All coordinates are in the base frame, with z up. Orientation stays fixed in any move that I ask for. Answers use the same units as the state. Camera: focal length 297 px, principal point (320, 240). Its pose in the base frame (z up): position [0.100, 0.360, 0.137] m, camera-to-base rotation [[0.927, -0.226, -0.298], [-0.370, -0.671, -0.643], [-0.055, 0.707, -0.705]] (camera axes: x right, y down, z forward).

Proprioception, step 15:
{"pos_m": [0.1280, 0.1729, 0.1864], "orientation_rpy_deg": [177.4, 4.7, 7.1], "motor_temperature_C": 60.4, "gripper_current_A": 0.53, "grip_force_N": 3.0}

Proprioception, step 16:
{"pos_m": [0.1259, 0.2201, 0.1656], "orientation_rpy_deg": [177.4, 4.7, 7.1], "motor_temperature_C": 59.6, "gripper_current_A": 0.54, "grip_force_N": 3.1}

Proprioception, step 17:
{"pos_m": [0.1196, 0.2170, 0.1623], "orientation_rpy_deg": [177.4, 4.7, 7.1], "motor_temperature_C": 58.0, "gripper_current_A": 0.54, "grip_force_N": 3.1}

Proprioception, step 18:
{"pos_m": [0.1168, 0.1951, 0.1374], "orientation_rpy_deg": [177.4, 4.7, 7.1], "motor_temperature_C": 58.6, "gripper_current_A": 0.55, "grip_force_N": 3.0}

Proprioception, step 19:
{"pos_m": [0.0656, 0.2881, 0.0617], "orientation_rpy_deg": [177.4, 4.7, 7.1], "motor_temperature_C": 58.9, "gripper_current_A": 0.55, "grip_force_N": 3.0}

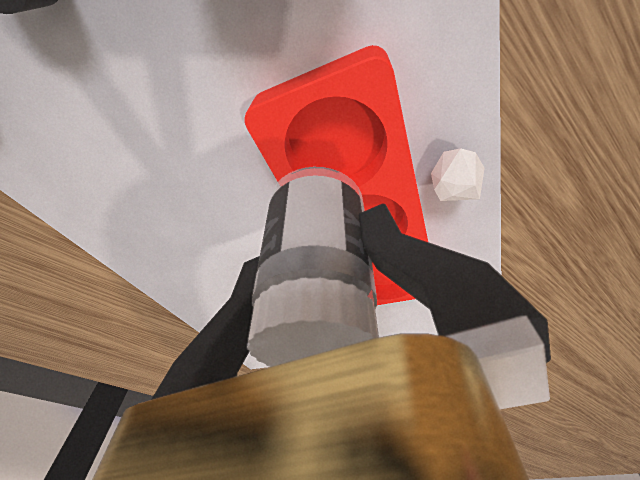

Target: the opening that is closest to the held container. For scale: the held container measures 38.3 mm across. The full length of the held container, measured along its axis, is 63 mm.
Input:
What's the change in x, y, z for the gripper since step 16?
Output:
[-0.0603, 0.0680, -0.1039]
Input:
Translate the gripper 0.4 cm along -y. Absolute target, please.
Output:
[0.0656, 0.2841, 0.0617]
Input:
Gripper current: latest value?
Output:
0.55 A
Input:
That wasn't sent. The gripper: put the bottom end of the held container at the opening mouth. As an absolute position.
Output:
[0.0768, 0.2972, 0.0398]
